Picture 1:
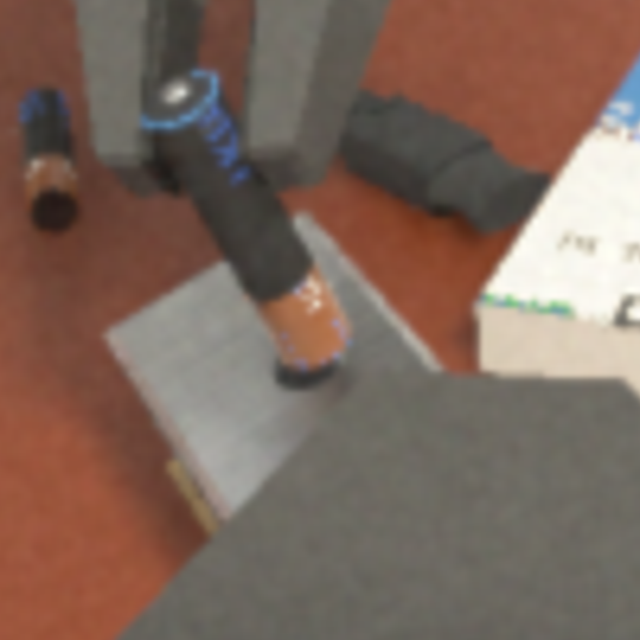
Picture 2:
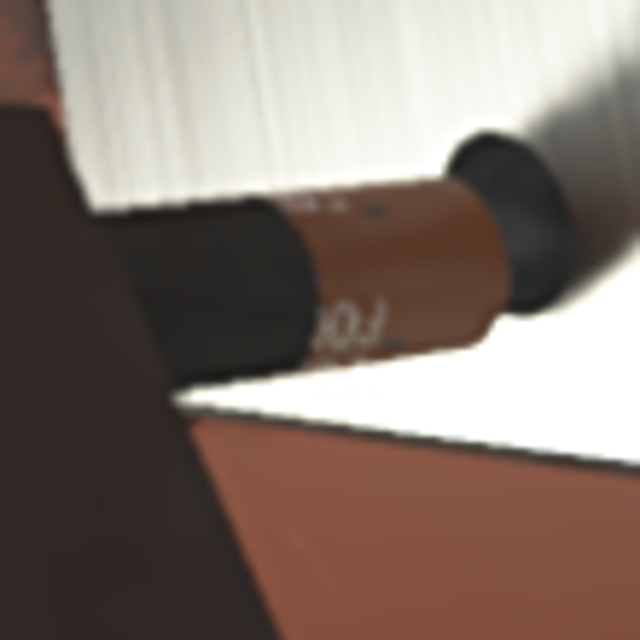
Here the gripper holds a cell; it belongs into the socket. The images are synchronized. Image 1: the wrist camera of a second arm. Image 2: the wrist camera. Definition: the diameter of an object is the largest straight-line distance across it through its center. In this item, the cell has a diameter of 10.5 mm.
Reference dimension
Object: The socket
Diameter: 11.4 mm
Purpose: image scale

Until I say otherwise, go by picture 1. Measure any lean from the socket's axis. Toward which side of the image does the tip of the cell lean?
Right
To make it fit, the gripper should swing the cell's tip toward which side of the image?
Left
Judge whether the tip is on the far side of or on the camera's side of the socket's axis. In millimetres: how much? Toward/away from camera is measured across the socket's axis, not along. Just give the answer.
1 mm to the camera's side
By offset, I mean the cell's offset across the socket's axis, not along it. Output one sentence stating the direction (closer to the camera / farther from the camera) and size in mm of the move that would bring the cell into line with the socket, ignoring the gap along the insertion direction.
Move it 1 mm farther from the camera.
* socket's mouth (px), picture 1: [309, 361]
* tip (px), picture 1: [316, 343]
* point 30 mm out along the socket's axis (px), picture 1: [230, 199]
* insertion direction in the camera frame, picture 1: [0.34, 0.60, 0.72]
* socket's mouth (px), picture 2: [502, 224]
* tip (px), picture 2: [449, 263]
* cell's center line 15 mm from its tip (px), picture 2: [234, 289]
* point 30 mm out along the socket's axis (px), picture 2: [55, 303]
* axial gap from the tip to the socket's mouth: 3 mm
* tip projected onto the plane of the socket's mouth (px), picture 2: [492, 255]
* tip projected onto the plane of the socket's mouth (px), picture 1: [324, 359]
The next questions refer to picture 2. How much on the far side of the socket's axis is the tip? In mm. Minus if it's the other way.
+2
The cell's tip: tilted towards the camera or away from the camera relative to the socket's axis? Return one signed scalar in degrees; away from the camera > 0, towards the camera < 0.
+1
